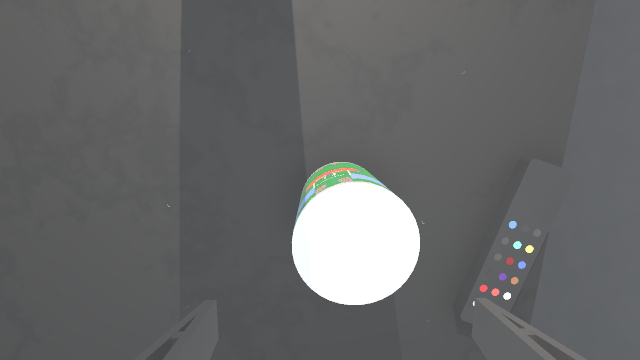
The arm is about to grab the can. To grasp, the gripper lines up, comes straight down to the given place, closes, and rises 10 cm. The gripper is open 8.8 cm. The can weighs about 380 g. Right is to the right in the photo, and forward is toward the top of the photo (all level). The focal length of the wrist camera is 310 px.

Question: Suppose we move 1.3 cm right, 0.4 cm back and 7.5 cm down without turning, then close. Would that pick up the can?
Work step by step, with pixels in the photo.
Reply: Open fingertips: (281, 246) and (431, 245)
Their height above the table: 10.7 cm
Way in: clear.
The fingers overlap it by 0.3 cm from their tips.
Width at the pads: 7.3 cm
Once gripped, the pads press on it head-on.
Weight: about 380 g
Center of mass: (346, 218), 0.3 cm horizontally from the middle of where it's gripped
The pads can hold that.
Answer: Yes

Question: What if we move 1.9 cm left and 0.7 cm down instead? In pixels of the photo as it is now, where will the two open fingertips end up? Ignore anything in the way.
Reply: (171, 308) and (413, 306)

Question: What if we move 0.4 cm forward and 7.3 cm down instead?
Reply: (257, 235) and (410, 234)

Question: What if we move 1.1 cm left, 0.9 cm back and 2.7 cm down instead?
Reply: (213, 299) and (416, 298)
